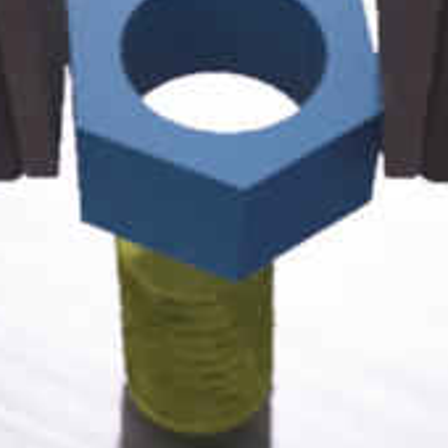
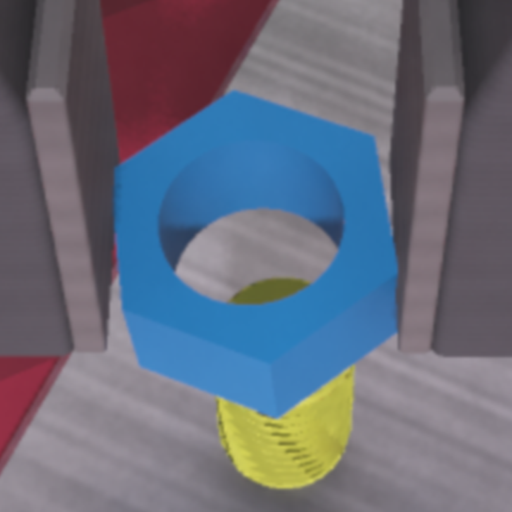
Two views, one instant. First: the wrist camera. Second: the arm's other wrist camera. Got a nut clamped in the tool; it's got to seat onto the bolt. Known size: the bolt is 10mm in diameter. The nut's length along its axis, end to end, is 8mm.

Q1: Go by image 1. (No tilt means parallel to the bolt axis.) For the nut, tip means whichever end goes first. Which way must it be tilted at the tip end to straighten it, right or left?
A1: right
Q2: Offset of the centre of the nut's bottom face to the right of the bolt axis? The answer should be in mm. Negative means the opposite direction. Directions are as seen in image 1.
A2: 1.4
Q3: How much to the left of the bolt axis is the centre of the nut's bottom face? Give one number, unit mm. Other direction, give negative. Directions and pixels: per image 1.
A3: -1.4
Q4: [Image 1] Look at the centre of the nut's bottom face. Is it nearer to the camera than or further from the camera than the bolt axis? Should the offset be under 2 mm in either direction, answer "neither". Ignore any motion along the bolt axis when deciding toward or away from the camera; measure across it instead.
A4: neither
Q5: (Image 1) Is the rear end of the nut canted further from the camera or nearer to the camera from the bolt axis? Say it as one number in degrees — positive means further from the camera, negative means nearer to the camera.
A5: 0
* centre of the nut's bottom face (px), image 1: (217,149)
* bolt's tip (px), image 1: (194,225)
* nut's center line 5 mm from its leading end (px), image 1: (221,91)
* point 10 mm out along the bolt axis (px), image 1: (191,118)
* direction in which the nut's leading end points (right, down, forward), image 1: [-0.04, 0.67, 0.74]
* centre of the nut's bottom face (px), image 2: (260,284)
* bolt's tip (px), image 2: (283,339)
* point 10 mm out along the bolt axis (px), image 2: (282,271)
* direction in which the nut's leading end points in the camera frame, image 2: [0.07, 0.49, 0.87]
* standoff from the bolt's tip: 7.7 mm
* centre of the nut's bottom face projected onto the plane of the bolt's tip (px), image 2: (262,335)
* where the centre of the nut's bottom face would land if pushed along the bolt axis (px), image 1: (218,229)
